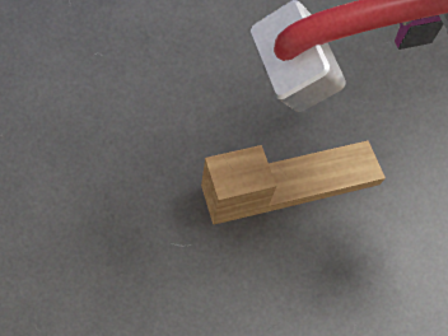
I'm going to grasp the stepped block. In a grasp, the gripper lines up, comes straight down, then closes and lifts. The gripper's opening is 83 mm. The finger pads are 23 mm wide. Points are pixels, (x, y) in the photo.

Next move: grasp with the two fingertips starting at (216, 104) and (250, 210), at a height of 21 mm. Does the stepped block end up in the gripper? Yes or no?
Yes
